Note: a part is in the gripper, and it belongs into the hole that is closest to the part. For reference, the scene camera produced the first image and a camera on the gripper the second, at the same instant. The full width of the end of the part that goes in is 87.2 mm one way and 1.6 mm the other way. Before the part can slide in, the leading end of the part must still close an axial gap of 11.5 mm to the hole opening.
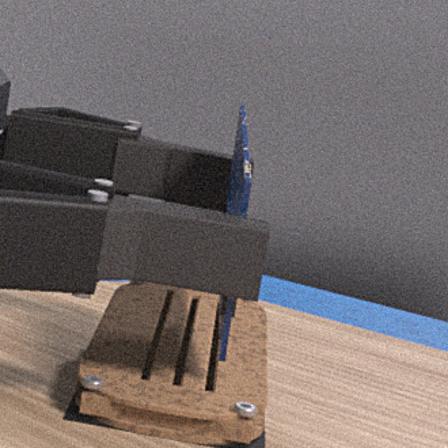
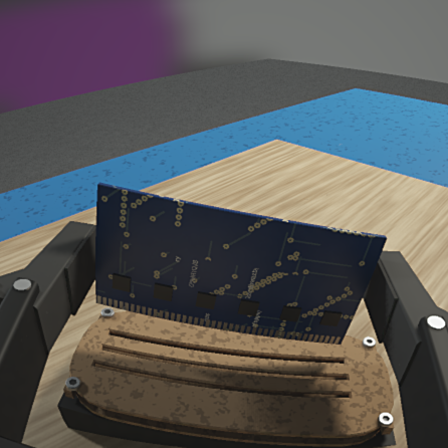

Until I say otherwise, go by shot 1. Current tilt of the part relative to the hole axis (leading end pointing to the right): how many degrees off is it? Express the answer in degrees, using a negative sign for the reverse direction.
-1
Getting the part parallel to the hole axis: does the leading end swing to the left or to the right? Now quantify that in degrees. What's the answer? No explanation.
1° right
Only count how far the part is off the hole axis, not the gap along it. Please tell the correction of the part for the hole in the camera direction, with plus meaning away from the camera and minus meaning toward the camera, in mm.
-3 mm
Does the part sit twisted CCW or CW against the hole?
It sits twisted 3° CCW.
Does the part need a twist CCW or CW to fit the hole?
It needs a 3° twist CW.
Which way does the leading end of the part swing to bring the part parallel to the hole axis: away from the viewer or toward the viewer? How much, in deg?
6° toward
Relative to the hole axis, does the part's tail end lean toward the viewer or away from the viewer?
toward
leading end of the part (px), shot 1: x=222, y=296
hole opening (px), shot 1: x=215, y=338
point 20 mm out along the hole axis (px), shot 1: x=224, y=269
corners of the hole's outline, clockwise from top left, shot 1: x=217, y=299, x=224, y=300, x=212, y=388, x=204, y=387
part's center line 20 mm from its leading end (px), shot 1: x=231, y=230
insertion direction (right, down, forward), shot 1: [-0.11, 0.99, 0.09]
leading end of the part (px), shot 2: x=219, y=328
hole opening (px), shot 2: x=225, y=351
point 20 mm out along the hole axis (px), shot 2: x=228, y=312
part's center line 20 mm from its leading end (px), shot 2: x=229, y=285
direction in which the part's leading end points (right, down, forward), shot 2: [-0.20, 0.92, 0.33]
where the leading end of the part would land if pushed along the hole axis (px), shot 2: x=218, y=349
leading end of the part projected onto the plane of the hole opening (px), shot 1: x=217, y=336
